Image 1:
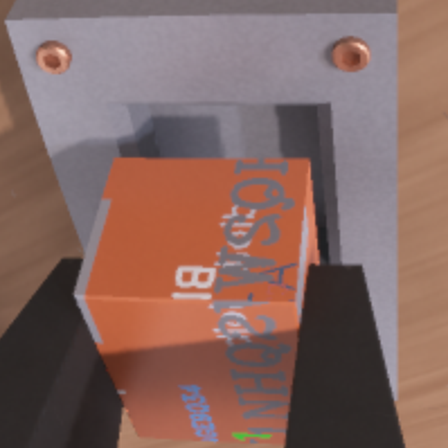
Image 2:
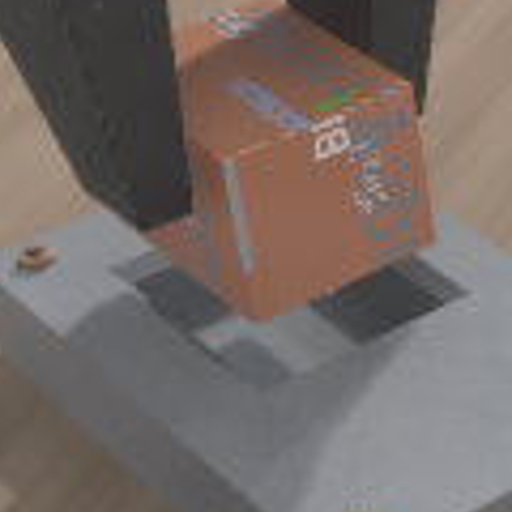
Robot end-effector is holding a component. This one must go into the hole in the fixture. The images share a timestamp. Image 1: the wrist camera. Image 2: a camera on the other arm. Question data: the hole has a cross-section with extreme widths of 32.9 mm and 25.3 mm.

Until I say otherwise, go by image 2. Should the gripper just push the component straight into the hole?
Yes. It's lined up and straight, so guide it straight in.
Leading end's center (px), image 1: (227, 242)
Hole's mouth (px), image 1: (233, 202)
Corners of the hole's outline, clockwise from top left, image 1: (123, 114), (315, 114), (329, 276), (167, 273)
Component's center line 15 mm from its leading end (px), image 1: (212, 333)
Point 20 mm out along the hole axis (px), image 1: (214, 318)
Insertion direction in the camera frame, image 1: [0.00, -0.67, 0.75]
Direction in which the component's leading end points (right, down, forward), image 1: [0.00, -0.67, 0.75]
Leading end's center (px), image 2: (276, 233)
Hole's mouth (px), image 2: (285, 281)
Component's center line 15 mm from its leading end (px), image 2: (255, 124)
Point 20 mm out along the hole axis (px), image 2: (257, 139)
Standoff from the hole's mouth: 7.1 mm
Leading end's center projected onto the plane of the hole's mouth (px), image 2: (286, 282)
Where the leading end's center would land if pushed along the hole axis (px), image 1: (233, 204)
